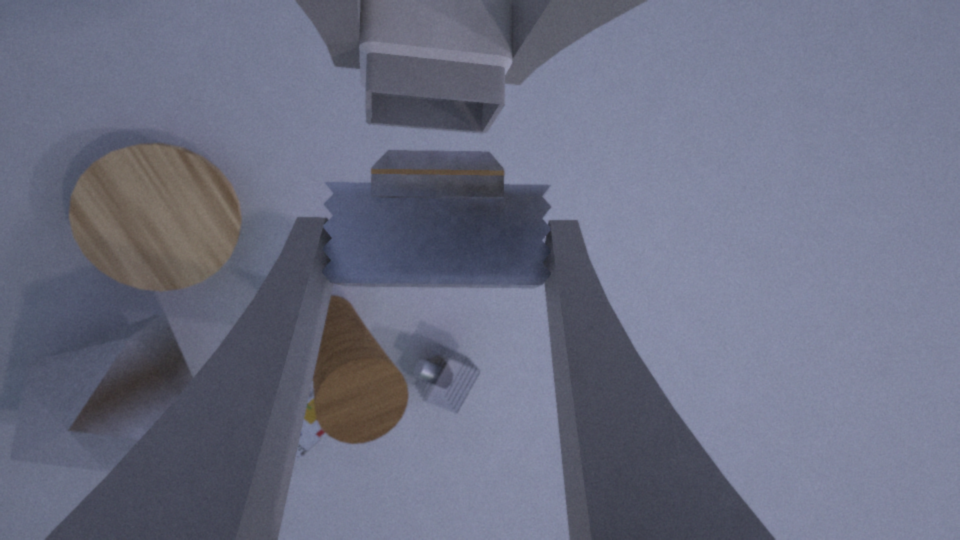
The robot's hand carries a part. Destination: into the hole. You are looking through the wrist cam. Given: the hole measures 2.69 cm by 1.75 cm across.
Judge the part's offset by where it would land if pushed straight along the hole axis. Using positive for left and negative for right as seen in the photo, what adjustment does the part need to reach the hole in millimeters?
+2 mm

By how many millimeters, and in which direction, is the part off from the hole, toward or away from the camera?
4 mm toward the camera

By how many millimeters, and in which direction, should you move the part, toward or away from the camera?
4 mm away from the camera
